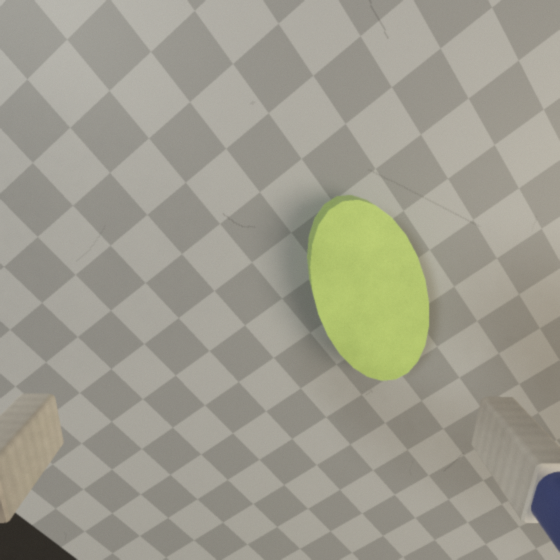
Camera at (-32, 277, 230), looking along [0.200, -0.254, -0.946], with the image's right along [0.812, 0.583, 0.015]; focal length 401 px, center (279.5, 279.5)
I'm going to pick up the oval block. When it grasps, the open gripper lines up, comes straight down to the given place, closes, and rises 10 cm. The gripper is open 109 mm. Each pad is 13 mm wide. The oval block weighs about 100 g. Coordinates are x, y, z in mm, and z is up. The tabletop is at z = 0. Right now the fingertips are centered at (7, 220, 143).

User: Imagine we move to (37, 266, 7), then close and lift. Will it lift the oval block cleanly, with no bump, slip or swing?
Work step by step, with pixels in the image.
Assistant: Open fingertips: (265, 232) and (456, 235)
Their height above the table: 7 mm
Way in: clear.
The fingers overlap it by 14 mm from their tips.
Width at the pads: 55 mm
Once gripped, the pads press on it about 20° from head-on.
Weight: about 100 g
Center of mass: (367, 290), 34 mm horizontally from the middle of where it's gripped
The pads can hold that.
Answer: Yes.

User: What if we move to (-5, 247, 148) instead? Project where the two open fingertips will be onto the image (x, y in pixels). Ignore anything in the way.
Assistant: (51, 327) and (532, 332)
